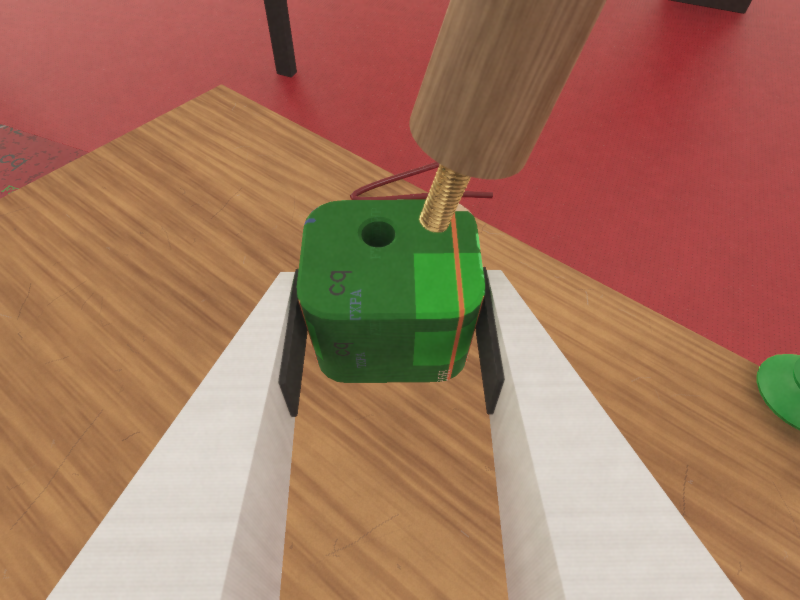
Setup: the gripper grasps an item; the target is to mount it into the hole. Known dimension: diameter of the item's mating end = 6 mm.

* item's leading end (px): x=433, y=222
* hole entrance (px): x=378, y=231
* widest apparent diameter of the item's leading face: 30 px
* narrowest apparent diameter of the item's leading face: 20 px
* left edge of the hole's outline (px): x=361, y=231
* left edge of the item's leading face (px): x=419, y=219
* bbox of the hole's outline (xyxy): [361, 219, 395, 245]
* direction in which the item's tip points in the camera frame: [-0.24, 0.57, 0.78]
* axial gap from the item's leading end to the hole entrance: 0.0068 m
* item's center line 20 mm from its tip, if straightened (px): x=441, y=137
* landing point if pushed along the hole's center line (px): x=431, y=244
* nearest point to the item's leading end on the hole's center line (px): x=377, y=209
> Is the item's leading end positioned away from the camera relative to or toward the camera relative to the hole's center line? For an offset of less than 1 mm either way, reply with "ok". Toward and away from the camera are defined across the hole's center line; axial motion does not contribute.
toward
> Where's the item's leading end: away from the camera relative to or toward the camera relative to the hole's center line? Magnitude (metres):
toward, 0.0032 m
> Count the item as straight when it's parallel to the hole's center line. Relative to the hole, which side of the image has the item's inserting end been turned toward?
Left
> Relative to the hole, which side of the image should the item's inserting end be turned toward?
Right
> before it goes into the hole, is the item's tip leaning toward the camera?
yes
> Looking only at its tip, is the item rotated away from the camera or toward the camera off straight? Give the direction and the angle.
Toward the camera, 4°
